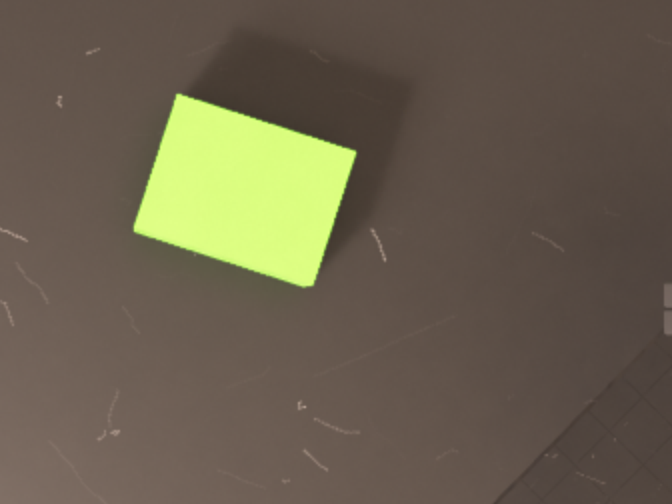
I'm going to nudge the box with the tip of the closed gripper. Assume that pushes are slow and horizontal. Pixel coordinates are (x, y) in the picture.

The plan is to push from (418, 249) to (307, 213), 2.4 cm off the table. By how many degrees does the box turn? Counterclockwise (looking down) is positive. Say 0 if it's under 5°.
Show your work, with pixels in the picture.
In the picture, it goes mostly left.
The center of mass is at (242, 192).
The push's line passes through the center of mass.
Pushing left, through the center of mass, slides it with almost no turn.
Answer: 0
